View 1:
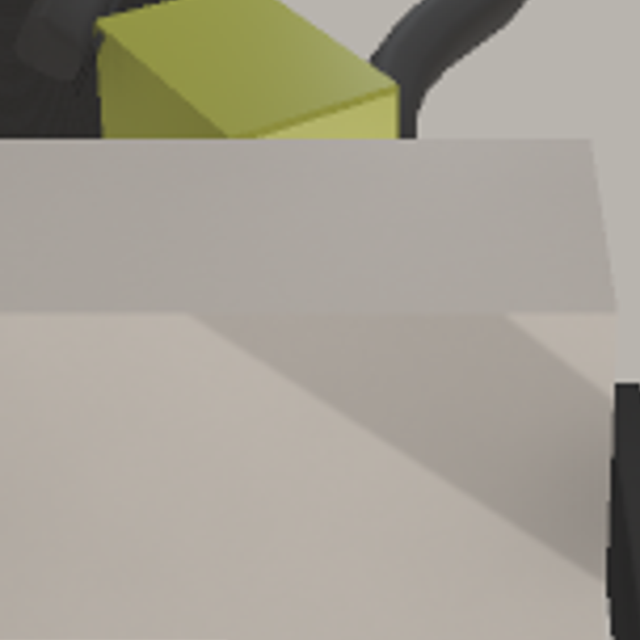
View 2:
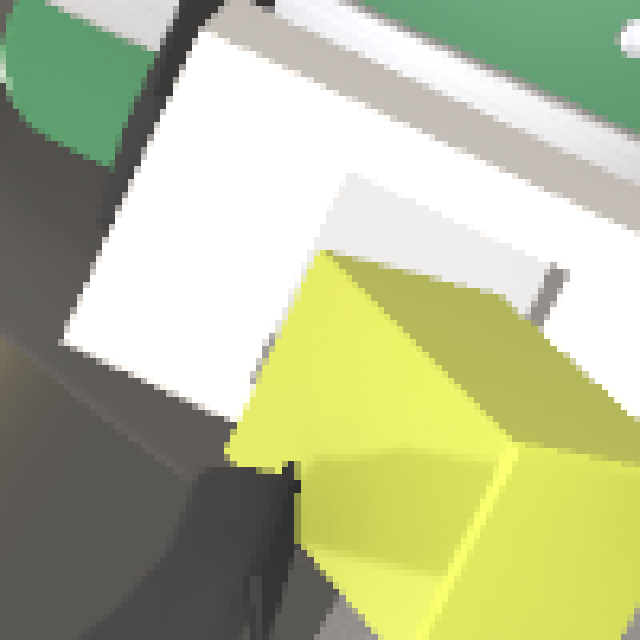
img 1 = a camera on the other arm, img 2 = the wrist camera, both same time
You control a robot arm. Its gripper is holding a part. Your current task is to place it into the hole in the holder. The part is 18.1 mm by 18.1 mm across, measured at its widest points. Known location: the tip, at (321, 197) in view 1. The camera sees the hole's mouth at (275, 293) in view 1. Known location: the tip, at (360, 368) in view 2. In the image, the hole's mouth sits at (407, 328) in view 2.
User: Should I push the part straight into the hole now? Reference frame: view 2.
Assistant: No. Swing the part's tail end 30 deg to the left and 15 deg toward the top of the picture, pivoting on its tip. Shift the part 2.9 mm to the right. Then push it straight in.

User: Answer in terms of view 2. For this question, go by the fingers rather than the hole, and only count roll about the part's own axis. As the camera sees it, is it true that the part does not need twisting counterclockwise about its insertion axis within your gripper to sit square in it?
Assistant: No

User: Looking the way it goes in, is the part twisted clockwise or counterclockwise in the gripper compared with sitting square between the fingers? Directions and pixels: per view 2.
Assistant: It's twisted clockwise in the gripper.
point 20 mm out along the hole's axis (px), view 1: (293, 167)
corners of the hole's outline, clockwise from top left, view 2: (347, 168), (570, 272), (466, 483), (247, 383)
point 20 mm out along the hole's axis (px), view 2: (394, 393)
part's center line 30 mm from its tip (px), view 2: (554, 570)
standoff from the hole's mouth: 15.7 mm
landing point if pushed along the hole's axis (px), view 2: (373, 319)
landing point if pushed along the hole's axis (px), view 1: (309, 298)

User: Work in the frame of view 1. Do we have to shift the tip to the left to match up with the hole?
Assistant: yes
